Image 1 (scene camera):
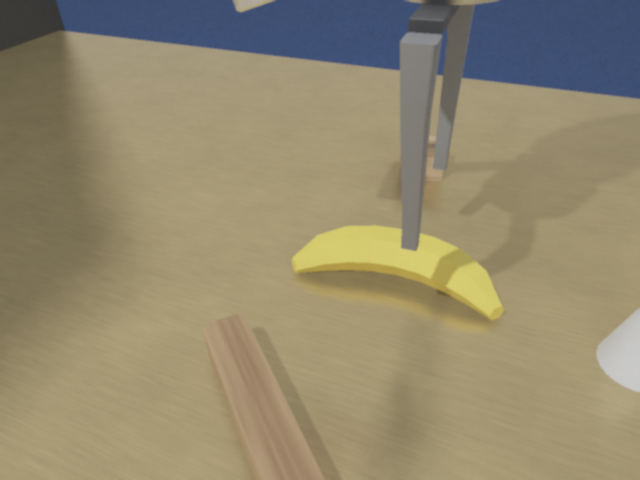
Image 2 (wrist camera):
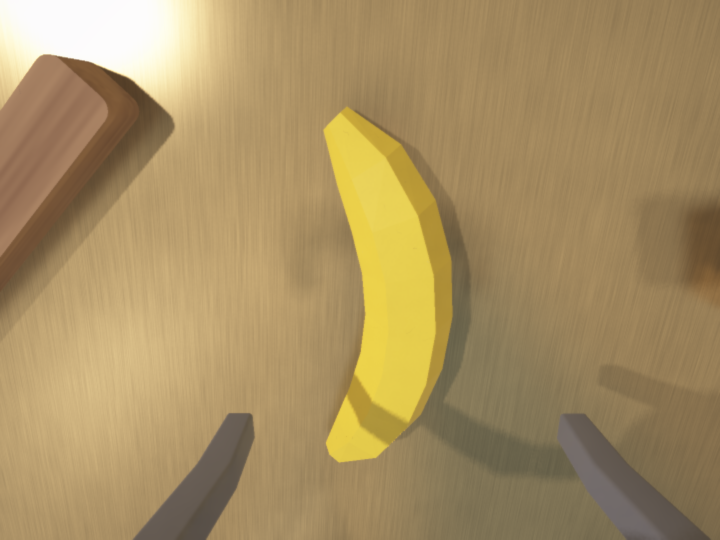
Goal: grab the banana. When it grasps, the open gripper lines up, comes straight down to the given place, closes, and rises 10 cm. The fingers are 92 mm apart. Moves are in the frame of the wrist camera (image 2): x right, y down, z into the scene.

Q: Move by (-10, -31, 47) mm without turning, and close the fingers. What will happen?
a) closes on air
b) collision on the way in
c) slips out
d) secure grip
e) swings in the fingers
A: d

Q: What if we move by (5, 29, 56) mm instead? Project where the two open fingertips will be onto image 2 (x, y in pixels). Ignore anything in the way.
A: (296, 452) and (514, 452)

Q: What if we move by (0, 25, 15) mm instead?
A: (263, 487) and (539, 488)
